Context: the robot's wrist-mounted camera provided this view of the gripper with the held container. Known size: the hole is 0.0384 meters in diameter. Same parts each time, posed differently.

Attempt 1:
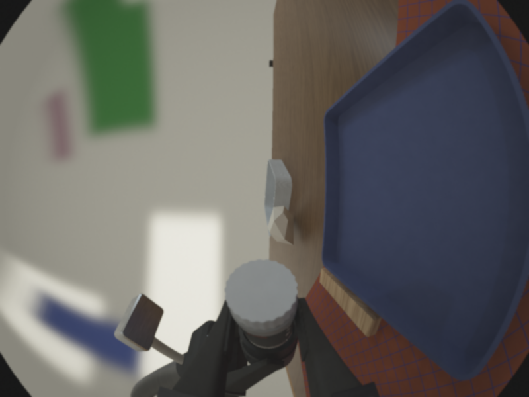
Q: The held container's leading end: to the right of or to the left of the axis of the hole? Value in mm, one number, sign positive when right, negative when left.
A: 0
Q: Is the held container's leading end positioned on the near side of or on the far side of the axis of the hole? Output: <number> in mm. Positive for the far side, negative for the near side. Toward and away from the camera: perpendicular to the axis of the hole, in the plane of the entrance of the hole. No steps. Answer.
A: -2
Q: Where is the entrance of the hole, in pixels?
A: (268, 327)
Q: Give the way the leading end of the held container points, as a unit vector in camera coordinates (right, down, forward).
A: [0.07, 0.81, 0.58]

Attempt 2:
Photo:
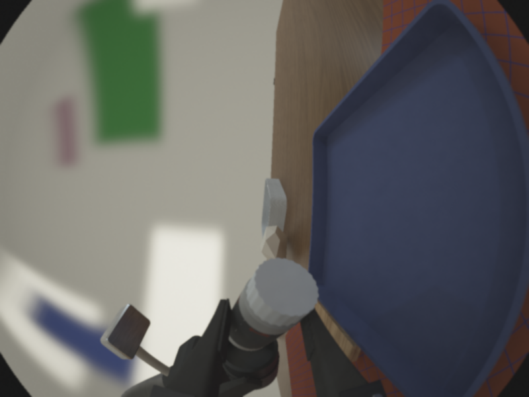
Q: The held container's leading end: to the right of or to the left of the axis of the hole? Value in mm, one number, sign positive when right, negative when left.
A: 2
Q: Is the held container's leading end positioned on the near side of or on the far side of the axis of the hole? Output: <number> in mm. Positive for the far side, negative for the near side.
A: 6
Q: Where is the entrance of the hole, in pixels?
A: (248, 346)
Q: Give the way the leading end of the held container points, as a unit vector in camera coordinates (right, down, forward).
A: [-0.34, 0.81, 0.48]

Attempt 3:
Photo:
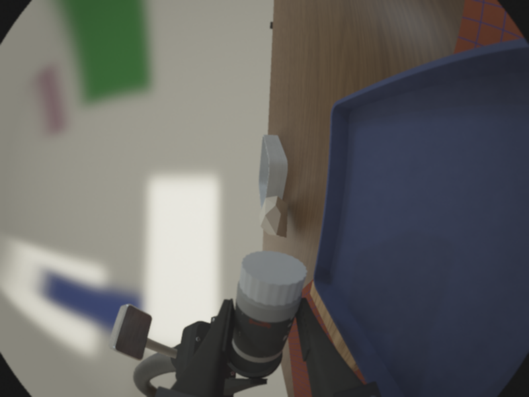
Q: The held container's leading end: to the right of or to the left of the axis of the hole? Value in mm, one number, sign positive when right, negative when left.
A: 5
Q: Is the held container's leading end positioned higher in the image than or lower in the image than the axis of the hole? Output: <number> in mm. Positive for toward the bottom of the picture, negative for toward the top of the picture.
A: -1
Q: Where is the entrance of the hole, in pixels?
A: (252, 349)
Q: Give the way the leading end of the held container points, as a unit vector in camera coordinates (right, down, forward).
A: [-0.14, 0.97, 0.18]

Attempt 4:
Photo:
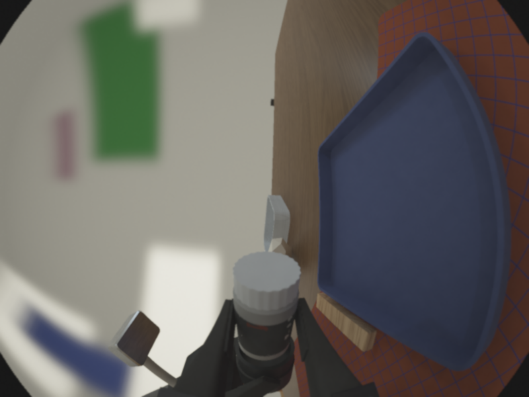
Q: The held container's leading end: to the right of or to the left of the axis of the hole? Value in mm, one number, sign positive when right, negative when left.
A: 0
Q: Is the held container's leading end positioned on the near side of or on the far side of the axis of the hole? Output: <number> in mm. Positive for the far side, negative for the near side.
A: -5
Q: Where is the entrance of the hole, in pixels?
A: (264, 345)
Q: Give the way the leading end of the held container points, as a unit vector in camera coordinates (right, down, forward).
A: [-0.02, 0.96, 0.27]

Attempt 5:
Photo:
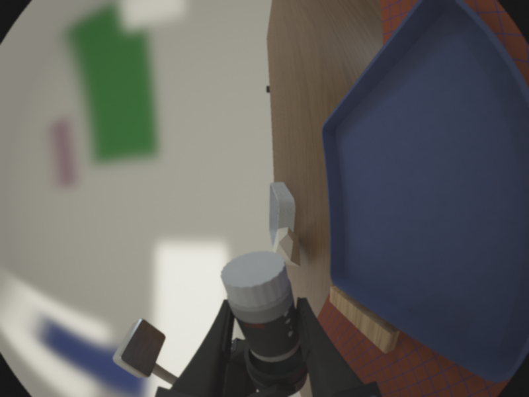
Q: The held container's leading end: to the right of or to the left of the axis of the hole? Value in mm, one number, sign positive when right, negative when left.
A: 0
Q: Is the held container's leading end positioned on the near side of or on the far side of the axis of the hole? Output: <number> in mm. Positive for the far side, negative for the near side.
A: 3
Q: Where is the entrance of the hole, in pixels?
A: (276, 351)
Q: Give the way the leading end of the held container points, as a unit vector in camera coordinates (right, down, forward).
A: [0.20, 0.96, 0.20]

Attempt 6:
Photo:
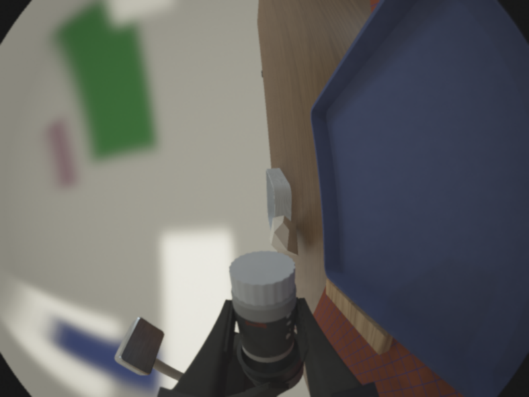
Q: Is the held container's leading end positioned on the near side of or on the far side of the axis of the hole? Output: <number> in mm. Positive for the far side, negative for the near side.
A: 2
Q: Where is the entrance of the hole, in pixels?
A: (269, 348)
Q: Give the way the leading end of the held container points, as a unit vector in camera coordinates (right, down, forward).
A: [0.05, 0.98, 0.19]
